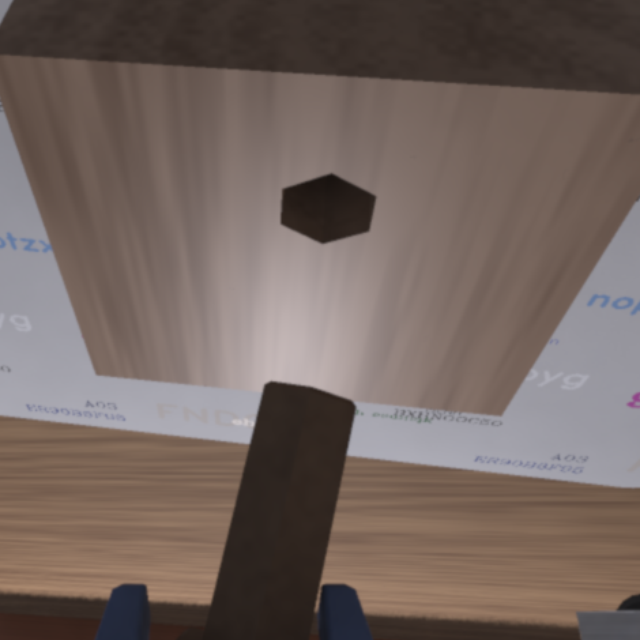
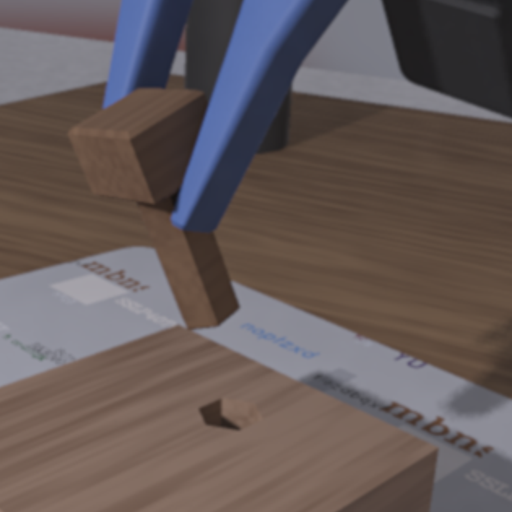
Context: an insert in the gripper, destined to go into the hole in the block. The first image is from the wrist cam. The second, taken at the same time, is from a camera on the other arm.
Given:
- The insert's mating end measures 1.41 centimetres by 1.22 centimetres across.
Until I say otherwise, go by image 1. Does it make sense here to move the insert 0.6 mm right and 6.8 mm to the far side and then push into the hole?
Not yet. That move goes the wrong way. Swing the insert's rear end 9 degrees right and 19 degrees to the near side, pivoting on its tip. Move the insert 0.6 mm right and 6.8 mm to the near side. Then guide it straight in.
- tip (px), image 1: [310, 394]
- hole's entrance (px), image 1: [326, 210]
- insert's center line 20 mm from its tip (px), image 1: [276, 546]
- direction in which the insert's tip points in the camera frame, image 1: [0.25, -0.93, 0.28]
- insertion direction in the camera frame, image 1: [0.12, -0.80, 0.59]
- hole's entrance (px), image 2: [230, 413]
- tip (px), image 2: [211, 314]
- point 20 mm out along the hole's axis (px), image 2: [233, 336]
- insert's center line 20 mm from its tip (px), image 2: [181, 235]
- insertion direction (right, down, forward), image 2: [-0.05, 0.92, 0.39]
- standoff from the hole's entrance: 27.2 mm
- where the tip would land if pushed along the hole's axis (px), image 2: [207, 422]
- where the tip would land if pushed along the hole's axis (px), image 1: [320, 239]

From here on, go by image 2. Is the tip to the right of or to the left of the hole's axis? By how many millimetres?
5.1 mm left

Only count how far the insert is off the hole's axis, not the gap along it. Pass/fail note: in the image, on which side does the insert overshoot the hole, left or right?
Left
